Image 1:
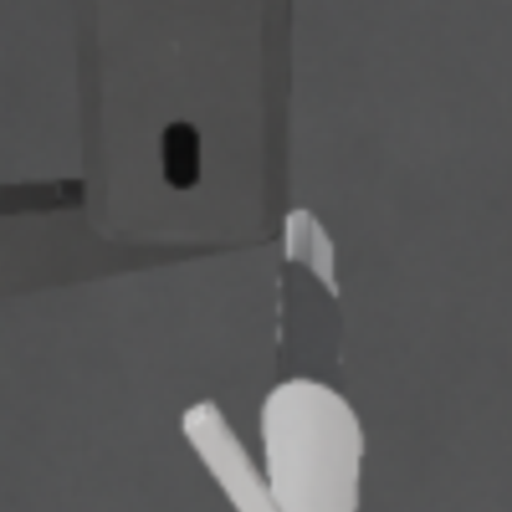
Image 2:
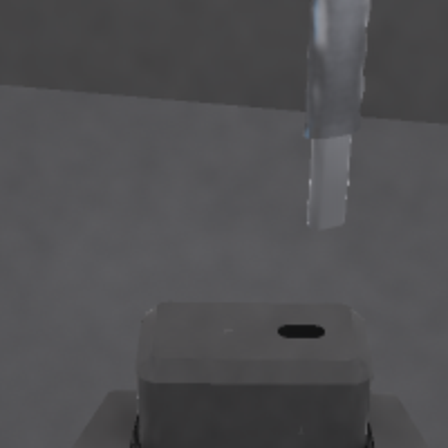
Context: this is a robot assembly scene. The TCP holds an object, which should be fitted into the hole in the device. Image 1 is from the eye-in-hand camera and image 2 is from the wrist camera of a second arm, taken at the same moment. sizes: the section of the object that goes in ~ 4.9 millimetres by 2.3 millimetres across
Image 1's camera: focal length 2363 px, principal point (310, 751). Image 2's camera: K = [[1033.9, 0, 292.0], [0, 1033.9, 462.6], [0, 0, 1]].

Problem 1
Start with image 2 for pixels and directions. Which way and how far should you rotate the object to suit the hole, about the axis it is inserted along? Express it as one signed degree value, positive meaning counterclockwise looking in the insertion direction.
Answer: -29°
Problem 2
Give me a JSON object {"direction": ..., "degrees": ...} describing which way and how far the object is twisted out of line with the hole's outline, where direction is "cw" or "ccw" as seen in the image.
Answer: {"direction": "ccw", "degrees": 29}
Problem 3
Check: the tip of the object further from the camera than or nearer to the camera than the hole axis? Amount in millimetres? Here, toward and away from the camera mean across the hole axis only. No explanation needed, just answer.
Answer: Further, 10 mm
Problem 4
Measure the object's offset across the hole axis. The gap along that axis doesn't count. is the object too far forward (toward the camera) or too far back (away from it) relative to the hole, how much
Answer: too far back, 10 mm
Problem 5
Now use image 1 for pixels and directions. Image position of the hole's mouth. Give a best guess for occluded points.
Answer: (181, 155)
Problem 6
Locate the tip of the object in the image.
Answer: (309, 236)
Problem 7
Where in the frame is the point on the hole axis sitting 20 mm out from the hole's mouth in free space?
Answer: (170, 261)
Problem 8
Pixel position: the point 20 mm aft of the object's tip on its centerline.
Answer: (311, 355)
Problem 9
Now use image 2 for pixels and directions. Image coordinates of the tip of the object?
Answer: (326, 224)
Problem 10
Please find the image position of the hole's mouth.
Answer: (301, 331)
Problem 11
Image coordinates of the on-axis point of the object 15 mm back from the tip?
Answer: (334, 99)
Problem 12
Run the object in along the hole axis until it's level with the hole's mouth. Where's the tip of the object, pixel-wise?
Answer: (322, 288)
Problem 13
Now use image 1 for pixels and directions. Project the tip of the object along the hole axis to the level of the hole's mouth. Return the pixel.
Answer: (308, 191)
